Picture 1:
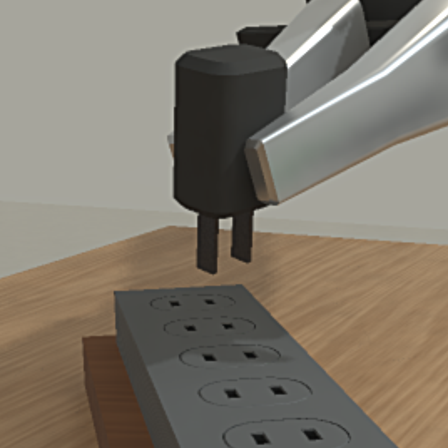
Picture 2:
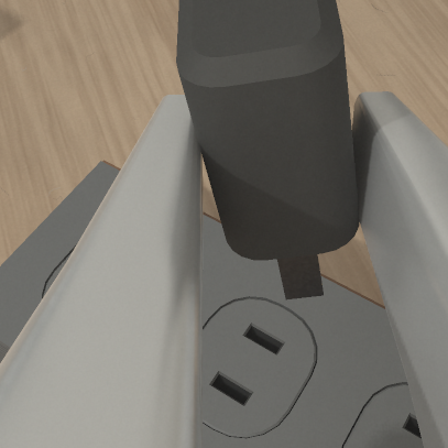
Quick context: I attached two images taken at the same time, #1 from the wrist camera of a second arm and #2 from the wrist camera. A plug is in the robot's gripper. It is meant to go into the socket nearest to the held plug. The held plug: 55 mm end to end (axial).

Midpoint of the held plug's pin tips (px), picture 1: [224, 265]
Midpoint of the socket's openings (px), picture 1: [254, 391]
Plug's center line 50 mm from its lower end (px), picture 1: [231, 72]
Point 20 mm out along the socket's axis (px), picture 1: [254, 319]
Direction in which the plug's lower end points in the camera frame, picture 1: [-0.04, 0.87, 0.49]
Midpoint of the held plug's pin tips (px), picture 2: [301, 264]
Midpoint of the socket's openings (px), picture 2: [247, 362]
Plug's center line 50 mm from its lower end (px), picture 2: [258, 29]
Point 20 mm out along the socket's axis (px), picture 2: [249, 315]
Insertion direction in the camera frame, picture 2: [0.02, 0.65, 0.76]
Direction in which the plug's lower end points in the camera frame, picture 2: [0.19, 0.70, 0.69]
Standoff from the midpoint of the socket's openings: 33.6 mm
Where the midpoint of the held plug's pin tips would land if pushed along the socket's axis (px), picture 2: [291, 351]
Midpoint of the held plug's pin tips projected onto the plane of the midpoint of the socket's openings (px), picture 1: [225, 386]

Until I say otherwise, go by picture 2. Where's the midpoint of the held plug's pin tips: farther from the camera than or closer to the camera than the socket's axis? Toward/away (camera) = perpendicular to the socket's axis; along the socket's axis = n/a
Farther

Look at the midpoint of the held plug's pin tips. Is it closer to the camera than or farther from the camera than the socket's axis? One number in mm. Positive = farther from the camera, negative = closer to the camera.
3.3

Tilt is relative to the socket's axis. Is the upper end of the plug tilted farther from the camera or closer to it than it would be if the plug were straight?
farther

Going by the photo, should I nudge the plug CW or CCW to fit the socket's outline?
Nudge it 34.0° CW.

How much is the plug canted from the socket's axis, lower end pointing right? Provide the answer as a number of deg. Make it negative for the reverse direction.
10.0

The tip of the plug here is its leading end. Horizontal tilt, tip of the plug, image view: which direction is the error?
Right

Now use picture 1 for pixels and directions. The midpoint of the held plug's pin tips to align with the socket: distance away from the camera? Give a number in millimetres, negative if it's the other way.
-4.7

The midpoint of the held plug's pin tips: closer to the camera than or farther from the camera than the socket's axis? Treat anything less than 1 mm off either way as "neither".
Farther
